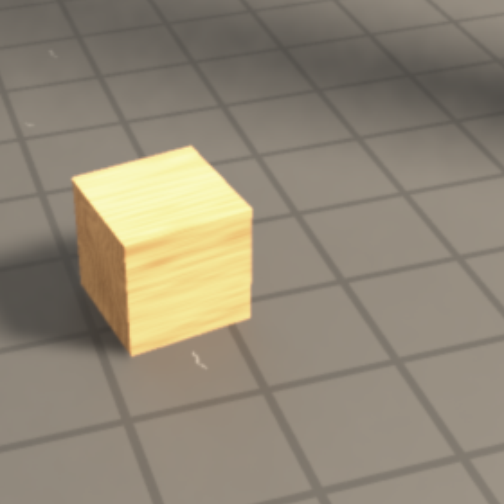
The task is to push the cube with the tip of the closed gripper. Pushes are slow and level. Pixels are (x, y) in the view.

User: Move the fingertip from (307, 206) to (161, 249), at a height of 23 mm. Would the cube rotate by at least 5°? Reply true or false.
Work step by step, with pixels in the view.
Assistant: In the view, it goes mostly left.
The center of mass is at (161, 248).
The push's line passes through the center of mass.
Pushing left, through the center of mass, slides it with almost no turn.
Answer: false
